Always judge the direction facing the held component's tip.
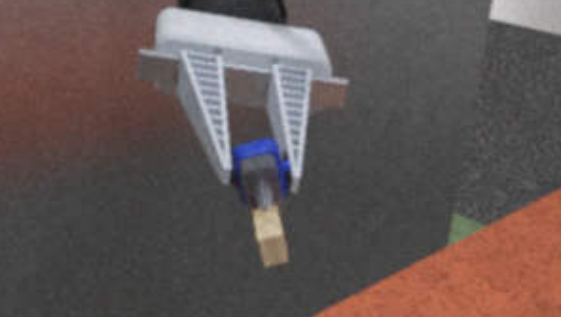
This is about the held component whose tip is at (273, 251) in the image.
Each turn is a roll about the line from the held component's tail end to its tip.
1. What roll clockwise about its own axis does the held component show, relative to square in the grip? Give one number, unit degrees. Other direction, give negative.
-22
